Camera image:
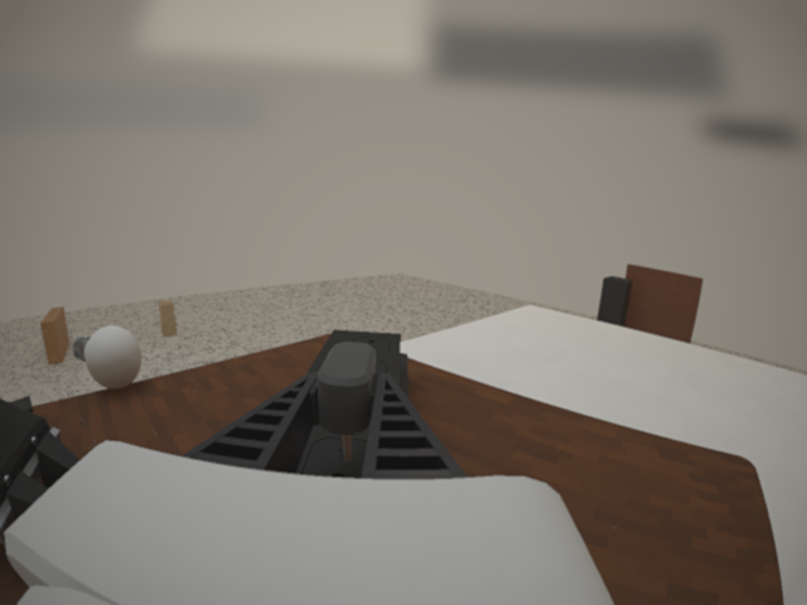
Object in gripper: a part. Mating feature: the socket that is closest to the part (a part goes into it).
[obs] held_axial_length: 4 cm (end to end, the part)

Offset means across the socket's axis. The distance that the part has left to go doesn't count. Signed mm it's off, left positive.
-3.6 mm
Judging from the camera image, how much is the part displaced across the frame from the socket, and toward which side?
3.6 mm toward the right
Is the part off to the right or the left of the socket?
It's off to the right.
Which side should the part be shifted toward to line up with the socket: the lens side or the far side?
the far side
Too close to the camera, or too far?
Too close.
